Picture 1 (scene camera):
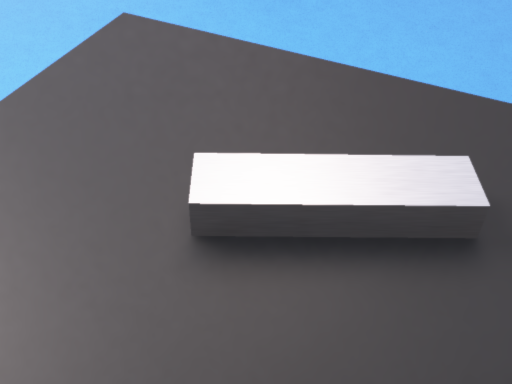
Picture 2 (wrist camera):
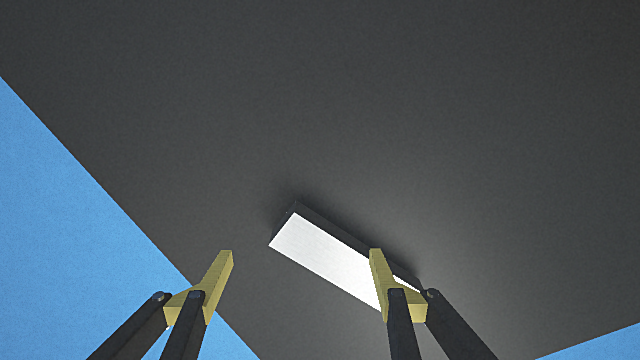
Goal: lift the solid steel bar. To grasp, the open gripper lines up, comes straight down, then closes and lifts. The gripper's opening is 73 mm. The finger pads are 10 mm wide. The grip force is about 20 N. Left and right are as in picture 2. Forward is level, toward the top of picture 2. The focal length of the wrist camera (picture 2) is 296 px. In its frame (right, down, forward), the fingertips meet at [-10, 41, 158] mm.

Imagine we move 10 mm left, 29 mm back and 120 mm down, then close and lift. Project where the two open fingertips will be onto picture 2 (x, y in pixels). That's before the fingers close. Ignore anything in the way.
[258, 205] and [335, 204]

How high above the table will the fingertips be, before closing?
10 mm

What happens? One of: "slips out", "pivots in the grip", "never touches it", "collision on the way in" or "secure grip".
slips out

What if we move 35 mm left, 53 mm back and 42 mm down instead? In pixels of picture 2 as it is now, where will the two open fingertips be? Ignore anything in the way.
[207, 282] and [307, 281]

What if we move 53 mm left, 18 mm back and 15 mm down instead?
[154, 266] and [275, 265]

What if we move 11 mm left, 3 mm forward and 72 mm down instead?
[243, 196] and [339, 195]

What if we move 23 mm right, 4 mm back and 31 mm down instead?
[282, 232] and [397, 231]

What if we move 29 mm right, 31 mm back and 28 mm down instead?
[293, 271] and [403, 269]

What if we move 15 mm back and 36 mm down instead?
[249, 243] and [359, 242]

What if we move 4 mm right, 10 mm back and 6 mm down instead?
[245, 266] and [374, 264]
